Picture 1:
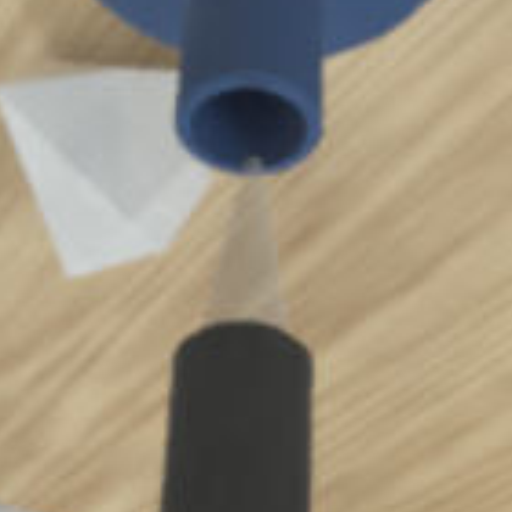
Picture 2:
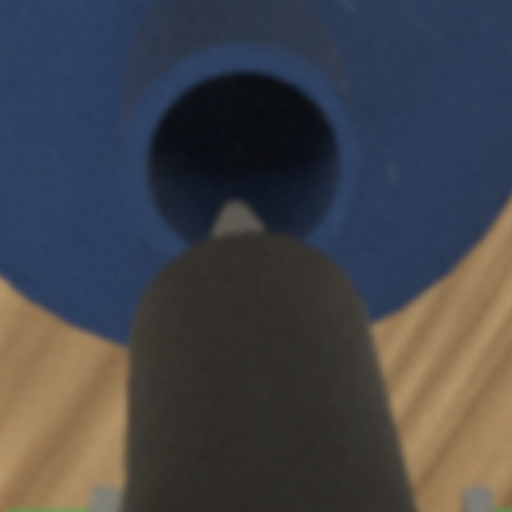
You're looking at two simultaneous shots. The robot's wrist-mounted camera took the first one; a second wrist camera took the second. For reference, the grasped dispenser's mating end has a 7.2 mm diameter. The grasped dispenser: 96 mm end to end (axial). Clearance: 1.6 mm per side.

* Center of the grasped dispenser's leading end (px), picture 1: [253, 162]
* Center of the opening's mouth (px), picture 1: [248, 129]
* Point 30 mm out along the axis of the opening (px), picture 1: [232, 430]
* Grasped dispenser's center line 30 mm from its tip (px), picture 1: [236, 482]
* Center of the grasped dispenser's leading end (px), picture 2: [235, 216]
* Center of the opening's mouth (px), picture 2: [243, 166]
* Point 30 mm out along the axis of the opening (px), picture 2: [268, 363]
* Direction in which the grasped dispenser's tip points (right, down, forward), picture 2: [-0.05, -0.11, 0.99]
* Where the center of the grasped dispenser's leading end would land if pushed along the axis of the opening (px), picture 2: [233, 189]
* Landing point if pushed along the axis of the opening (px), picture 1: [255, 120]
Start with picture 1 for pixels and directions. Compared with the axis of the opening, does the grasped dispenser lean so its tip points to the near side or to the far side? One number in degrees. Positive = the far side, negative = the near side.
0.0
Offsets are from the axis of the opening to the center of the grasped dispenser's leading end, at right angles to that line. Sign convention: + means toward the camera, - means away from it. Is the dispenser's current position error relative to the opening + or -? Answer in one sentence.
The error is +.
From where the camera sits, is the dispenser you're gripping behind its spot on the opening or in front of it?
In front
